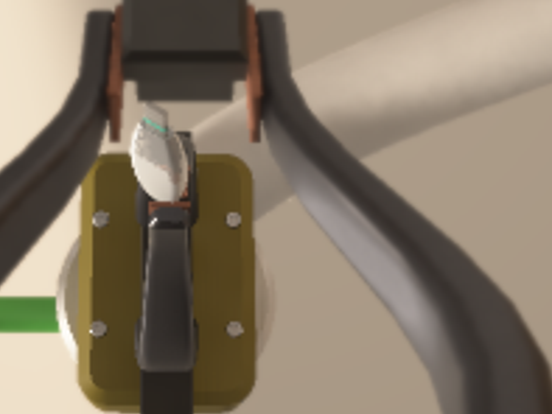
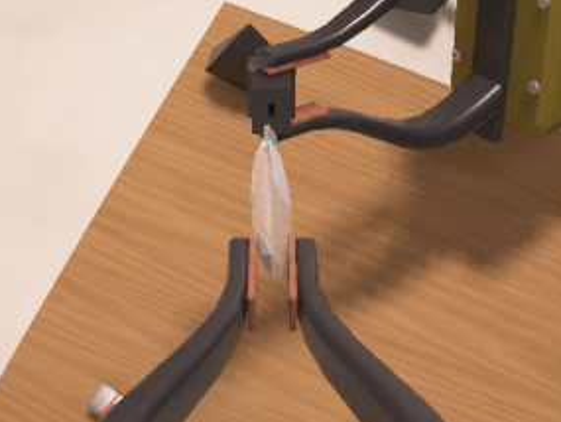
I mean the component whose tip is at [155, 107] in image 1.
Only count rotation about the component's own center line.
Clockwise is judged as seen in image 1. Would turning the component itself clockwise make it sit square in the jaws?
no
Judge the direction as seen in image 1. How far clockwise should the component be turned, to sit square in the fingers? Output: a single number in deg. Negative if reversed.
-32
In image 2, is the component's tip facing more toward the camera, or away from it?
away
